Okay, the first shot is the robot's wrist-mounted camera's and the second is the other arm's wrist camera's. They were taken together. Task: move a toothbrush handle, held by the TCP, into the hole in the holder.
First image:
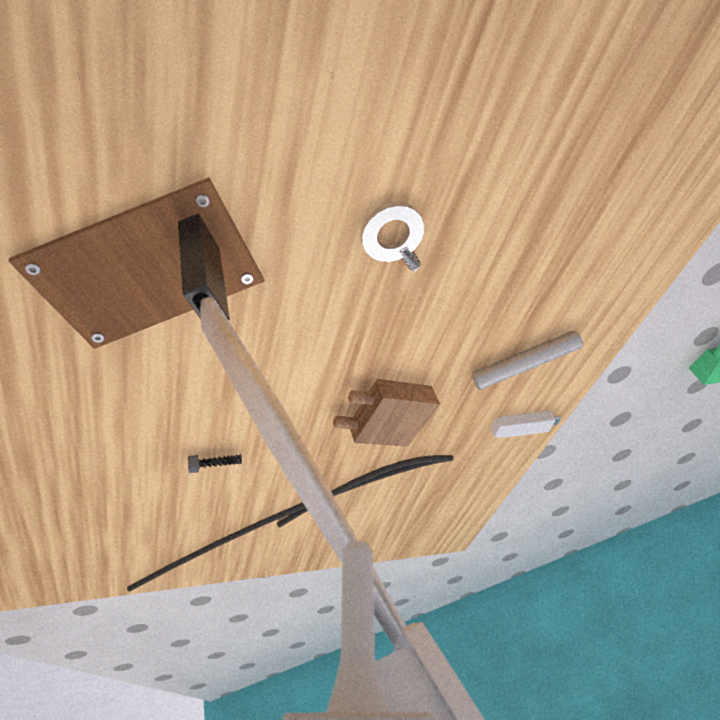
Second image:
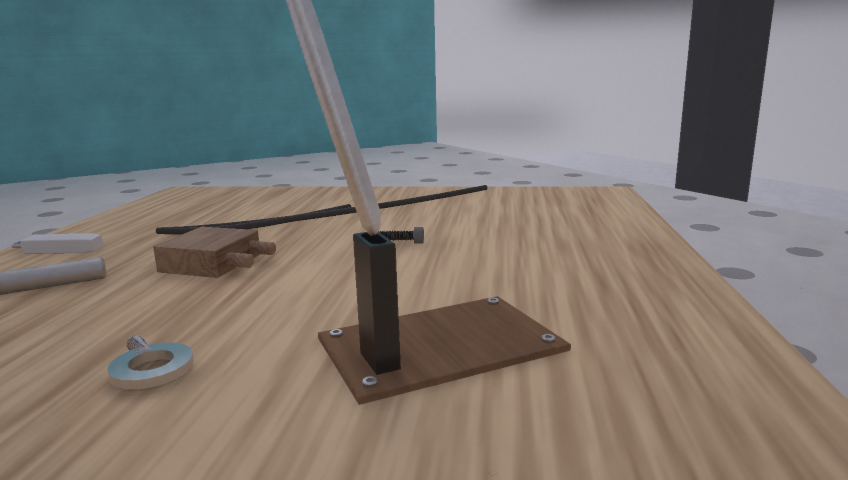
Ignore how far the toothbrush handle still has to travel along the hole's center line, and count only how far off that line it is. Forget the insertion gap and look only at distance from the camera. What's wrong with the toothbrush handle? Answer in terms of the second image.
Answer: Too close to the camera.
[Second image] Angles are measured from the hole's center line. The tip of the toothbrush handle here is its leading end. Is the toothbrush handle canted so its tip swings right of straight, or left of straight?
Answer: Right
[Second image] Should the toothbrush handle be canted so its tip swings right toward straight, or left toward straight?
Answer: Left
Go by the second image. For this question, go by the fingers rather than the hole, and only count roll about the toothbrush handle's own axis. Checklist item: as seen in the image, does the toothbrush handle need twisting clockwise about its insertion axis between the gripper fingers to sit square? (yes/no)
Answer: No
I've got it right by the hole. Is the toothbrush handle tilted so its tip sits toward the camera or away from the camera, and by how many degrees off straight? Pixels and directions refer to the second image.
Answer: Tip away from the camera, 6°
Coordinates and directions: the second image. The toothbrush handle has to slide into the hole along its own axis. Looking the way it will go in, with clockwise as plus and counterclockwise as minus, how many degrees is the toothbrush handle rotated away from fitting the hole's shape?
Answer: +32°
